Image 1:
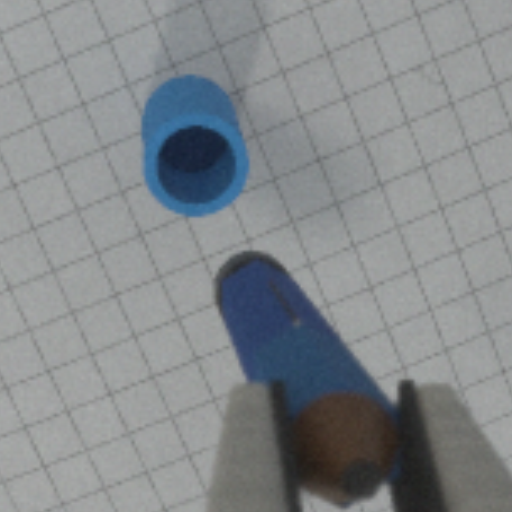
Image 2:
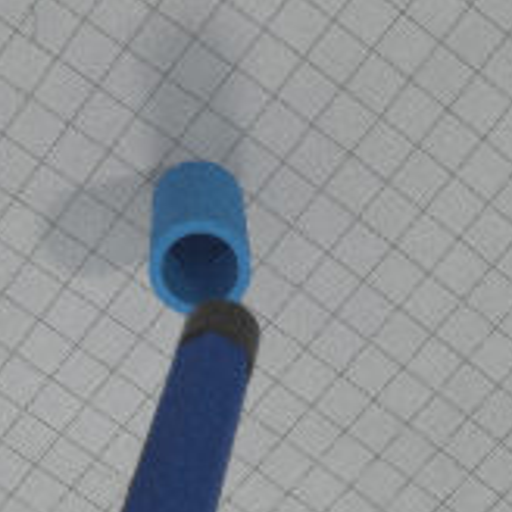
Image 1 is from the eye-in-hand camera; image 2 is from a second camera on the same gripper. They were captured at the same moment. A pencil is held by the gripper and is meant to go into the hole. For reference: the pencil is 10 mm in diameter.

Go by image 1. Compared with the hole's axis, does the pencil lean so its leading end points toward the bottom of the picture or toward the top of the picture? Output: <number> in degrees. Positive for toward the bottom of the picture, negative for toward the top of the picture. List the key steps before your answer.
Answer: Leading end at (251, 288)
50 mm back along its center line: (292, 359)
If it were straight, that would be at (286, 444)
The difference has a component of 82.2 px toward the top of the picture
At about 9.46 px/mm, that's 82.2 / 9.46 = 8.7 mm
Its tail end leans asin(8.7 / 50) = 10° that way, so its leading end points toward the bottom of the picture
Answer: 10

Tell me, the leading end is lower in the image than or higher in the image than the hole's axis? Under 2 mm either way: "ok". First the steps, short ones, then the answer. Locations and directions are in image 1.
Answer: Leading end at (251, 288), hole at (196, 165)
Gap along the axis ≈ 41.7 mm
Pushed straight in, it lands at (232, 204)
Its miss has a component of 39.0 px toward the bottom of the picture
Scale that way ≈ 6.36 px/mm
Offset = 39.0 / 6.36 = 6.1 mm
Answer: lower
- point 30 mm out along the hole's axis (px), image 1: (204, 218)
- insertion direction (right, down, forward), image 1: [0.00, -0.18, 0.98]
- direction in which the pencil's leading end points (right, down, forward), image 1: [-0.01, 0.00, 1.00]
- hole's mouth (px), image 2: (200, 269)
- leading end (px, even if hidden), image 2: (223, 329)
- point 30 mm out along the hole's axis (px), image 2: (202, 348)
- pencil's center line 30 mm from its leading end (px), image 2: (186, 455)
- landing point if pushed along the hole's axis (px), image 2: (216, 221)

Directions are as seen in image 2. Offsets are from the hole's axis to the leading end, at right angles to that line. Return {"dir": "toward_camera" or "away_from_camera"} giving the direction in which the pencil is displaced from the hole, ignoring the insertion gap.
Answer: {"dir": "toward_camera"}

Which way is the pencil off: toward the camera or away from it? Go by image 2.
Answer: Toward the camera, 7.8 mm.
